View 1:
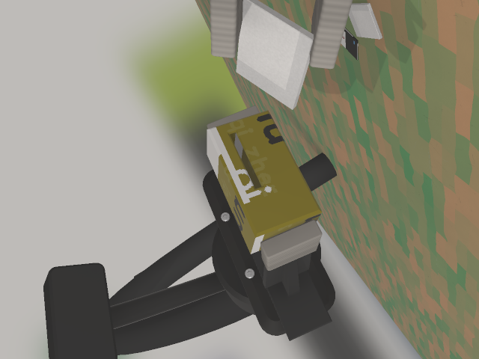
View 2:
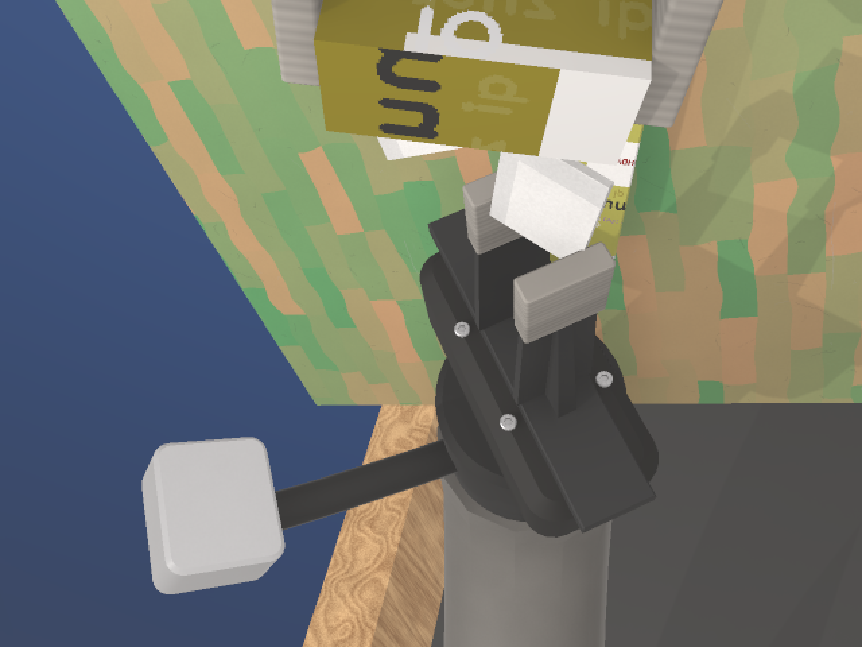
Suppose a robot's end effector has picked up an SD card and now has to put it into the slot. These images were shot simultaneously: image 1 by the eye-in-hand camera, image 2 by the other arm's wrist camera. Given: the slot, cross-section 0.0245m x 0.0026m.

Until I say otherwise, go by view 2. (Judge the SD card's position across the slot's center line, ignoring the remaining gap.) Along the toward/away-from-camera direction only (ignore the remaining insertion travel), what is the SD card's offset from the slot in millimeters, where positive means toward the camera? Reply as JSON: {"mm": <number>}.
{"mm": -11.9}
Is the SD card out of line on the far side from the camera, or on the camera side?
On the far side from the camera, 11.9 mm.
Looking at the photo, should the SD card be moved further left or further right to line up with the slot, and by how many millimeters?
Further left, 10.2 mm
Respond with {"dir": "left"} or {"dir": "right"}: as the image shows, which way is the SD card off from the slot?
{"dir": "right"}
